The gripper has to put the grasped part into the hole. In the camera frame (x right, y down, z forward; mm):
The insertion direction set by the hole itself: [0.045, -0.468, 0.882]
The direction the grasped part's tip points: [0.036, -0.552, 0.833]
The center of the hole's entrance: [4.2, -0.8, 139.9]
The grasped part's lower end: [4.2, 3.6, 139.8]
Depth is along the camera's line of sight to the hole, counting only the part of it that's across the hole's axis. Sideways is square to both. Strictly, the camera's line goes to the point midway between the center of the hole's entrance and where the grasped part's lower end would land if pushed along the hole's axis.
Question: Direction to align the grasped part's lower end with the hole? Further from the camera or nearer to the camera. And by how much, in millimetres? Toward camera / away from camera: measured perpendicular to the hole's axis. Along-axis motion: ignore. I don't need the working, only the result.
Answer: Nearer, 3.8 mm

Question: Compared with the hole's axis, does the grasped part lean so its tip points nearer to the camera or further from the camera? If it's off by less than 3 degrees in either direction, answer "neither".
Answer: Nearer

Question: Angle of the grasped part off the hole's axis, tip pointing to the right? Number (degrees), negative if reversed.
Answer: -1
